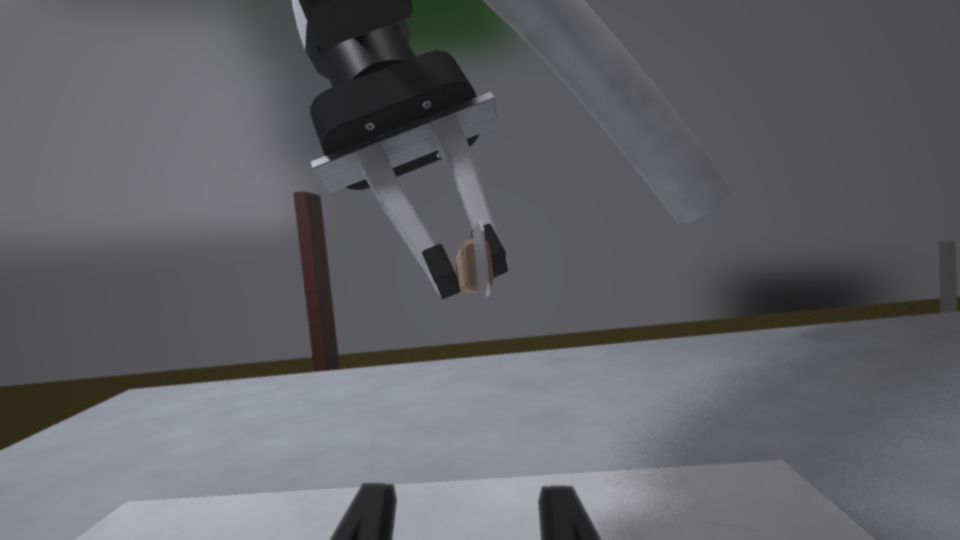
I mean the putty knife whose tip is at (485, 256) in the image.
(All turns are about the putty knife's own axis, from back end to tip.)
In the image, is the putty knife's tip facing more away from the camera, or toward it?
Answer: Toward
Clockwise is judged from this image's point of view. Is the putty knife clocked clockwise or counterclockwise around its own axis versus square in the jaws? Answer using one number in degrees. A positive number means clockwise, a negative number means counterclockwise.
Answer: 17
